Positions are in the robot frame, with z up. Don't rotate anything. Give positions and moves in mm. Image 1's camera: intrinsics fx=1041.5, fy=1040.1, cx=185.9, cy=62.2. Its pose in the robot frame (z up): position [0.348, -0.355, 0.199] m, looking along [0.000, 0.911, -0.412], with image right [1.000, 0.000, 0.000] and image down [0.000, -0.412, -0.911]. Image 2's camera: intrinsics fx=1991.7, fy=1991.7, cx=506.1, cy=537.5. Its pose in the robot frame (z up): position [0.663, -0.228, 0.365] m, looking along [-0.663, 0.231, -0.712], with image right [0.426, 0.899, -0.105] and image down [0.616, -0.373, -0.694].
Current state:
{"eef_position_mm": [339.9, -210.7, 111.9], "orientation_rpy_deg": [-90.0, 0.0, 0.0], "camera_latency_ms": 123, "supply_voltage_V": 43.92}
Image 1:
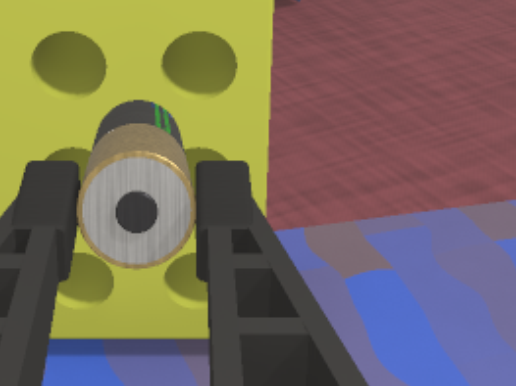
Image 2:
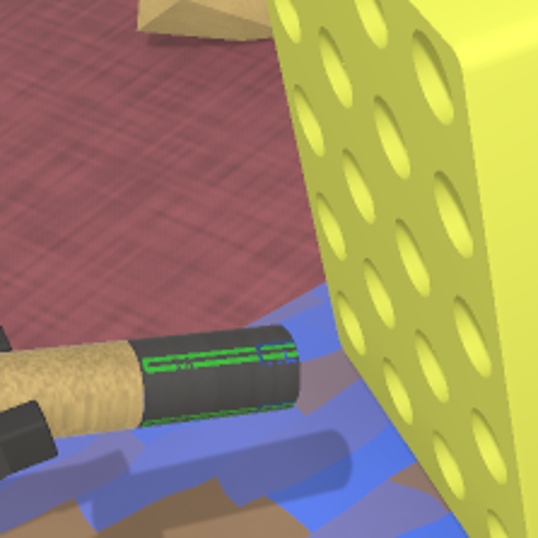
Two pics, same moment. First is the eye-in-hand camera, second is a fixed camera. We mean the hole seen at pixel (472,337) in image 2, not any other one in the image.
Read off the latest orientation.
[-90.0, 0.0, 0.0]
